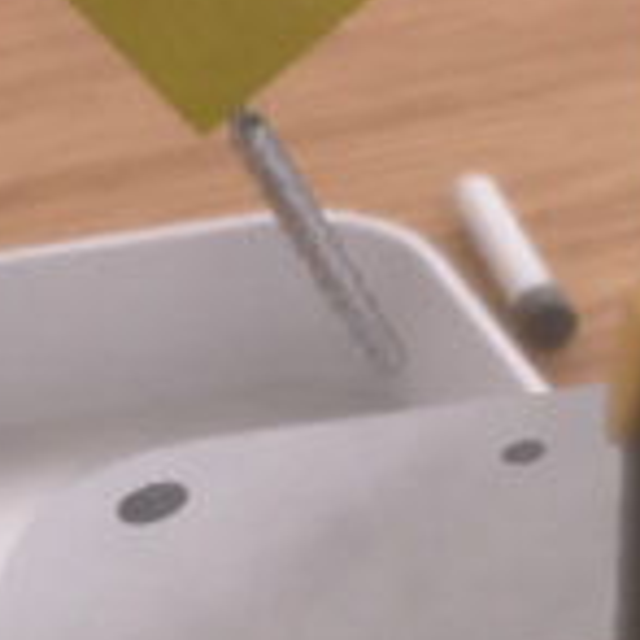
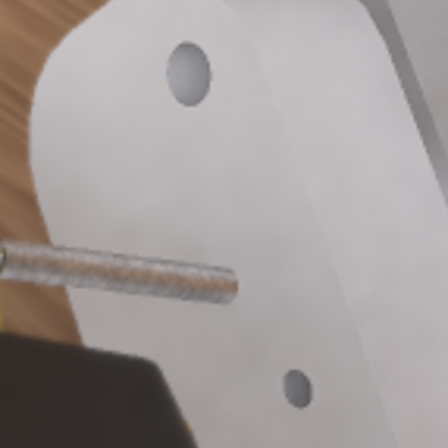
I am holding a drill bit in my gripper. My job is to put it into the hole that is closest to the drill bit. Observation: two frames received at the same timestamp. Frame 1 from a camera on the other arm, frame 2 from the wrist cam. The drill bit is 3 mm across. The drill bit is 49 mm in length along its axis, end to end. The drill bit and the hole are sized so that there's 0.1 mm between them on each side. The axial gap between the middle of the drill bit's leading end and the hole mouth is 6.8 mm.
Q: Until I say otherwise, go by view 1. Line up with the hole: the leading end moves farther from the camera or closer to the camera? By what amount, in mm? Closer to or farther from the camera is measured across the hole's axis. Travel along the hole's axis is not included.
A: Closer, 5 mm

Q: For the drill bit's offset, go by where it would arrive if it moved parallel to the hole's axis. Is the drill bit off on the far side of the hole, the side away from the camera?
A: Yes

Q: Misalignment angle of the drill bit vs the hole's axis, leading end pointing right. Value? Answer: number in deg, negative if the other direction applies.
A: 15

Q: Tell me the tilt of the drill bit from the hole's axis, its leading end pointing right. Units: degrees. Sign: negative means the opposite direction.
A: 15
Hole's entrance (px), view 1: (524, 452)
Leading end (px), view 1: (391, 367)
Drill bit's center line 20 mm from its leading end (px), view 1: (256, 145)
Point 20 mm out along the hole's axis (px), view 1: (466, 213)
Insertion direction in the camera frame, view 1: [0.18, 0.83, 0.52]
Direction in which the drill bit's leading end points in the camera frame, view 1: [0.43, 0.76, 0.49]
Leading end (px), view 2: (228, 286)
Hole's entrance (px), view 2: (297, 388)
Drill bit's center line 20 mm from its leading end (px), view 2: (14, 260)
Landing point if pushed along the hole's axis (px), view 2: (289, 275)
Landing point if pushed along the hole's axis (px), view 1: (412, 443)

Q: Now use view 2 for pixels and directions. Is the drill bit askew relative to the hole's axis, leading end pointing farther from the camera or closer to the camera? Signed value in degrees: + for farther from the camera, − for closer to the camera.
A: -3
